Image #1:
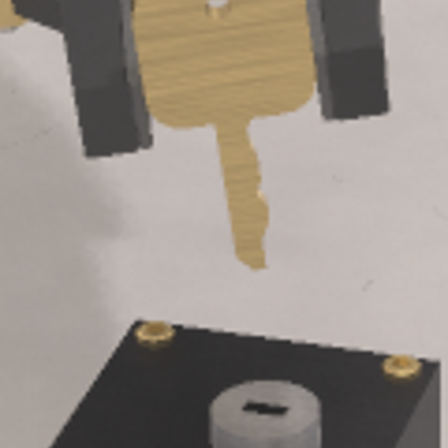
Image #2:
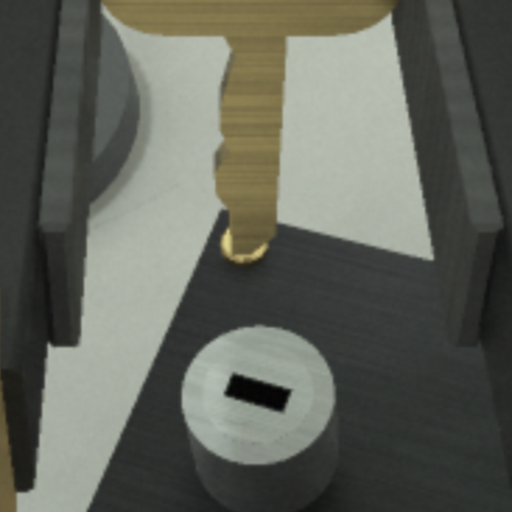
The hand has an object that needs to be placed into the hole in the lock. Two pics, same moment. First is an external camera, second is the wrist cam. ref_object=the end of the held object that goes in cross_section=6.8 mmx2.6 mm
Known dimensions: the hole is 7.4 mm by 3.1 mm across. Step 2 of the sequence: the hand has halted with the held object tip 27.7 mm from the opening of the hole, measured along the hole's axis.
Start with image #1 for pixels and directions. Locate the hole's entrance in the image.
[265, 409]

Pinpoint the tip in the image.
[259, 264]

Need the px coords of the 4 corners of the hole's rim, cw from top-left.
[246, 401], [289, 407], [284, 417], [240, 411]

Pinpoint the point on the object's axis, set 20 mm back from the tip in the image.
[243, 163]

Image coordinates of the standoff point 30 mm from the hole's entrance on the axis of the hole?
[261, 248]

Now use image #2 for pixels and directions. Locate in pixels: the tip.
[240, 245]

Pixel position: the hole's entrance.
[257, 392]

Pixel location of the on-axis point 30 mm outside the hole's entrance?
[234, 242]

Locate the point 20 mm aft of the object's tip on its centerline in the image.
[245, 100]

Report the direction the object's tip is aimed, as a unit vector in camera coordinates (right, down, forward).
[0.00, 0.78, 0.63]

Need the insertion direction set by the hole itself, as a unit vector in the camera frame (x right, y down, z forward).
[0.11, 0.69, 0.71]

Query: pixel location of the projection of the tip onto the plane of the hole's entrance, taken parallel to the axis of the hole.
[260, 384]

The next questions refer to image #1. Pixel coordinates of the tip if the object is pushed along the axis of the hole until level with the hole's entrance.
[263, 413]

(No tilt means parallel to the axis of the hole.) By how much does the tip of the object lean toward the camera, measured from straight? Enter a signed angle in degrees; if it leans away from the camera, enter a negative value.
-7°

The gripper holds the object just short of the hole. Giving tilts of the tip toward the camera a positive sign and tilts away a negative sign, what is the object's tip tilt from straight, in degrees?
-7°

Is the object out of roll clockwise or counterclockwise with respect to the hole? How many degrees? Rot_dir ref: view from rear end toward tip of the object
22° counterclockwise

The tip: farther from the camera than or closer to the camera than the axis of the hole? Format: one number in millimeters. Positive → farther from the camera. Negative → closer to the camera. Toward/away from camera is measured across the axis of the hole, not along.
-1.1
